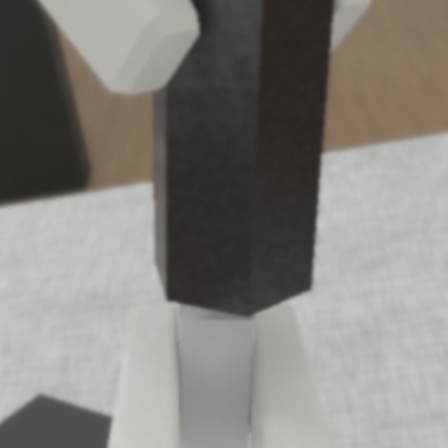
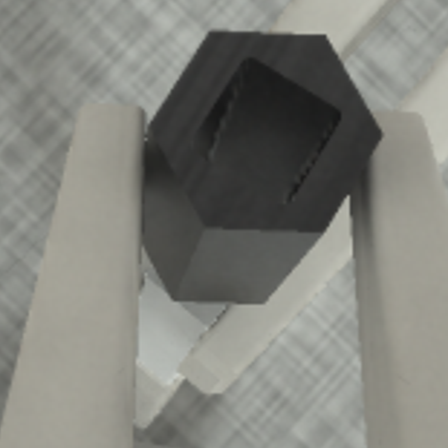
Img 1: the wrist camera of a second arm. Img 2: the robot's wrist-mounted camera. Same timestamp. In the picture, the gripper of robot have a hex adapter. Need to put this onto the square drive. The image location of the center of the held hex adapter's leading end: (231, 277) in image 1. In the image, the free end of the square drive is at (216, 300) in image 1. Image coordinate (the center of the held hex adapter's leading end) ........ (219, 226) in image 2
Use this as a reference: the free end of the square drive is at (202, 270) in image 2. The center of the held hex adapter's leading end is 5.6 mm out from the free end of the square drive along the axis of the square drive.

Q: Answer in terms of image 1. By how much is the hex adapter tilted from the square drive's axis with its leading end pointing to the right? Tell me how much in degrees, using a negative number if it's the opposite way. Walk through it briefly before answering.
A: Leading end at (231, 277)
30 mm back along its center line: (239, 31)
If it were straight, that would be at (239, 31)
The difference has a component of 0.0 px to the left
At about 9.37 px/mm, that's 0.0 / 9.37 = 0.0 mm
Its tail end leans asin(0.0 / 30) = 0° that way
=> 0

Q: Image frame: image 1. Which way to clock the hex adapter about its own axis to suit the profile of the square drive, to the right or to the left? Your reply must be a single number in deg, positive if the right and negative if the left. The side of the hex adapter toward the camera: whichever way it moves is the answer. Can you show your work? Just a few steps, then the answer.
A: Across its leading end, its midline runs from (159, 282) to (301, 272)
Matched to the square drive, that would run from (158, 277) to (303, 277)
So it's rolled about 9° to the right
=> -9

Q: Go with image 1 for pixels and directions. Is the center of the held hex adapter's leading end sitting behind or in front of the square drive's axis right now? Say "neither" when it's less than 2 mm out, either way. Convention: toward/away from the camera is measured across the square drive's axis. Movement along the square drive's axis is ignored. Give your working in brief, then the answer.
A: Leading end at (231, 277), square drive at (216, 300)
Gap along the axis ≈ 5.6 mm
Pushed straight on, it lands at (229, 317)
Its miss has a component of 16.0 px toward the viewer
Scale that way ≈ 4.0 px/mm
Offset = 16.0 / 4.0 = 4.0 mm
=> in front

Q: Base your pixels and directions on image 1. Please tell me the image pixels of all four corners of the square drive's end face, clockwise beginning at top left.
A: (178, 282), (251, 282), (256, 319), (178, 319)

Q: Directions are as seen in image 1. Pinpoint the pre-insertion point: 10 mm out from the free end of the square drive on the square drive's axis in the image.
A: (217, 229)

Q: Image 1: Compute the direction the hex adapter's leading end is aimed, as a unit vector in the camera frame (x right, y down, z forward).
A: [0.00, 0.85, 0.53]

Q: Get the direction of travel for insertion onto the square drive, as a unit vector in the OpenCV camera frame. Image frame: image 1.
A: [0.00, 0.85, 0.53]

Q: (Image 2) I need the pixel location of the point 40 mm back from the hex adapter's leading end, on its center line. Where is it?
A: (259, 144)

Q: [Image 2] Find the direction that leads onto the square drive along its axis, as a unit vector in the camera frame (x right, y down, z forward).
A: [-0.06, 0.23, 0.97]

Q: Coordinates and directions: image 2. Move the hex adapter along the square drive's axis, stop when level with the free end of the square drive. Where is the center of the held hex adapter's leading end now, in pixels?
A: (215, 234)
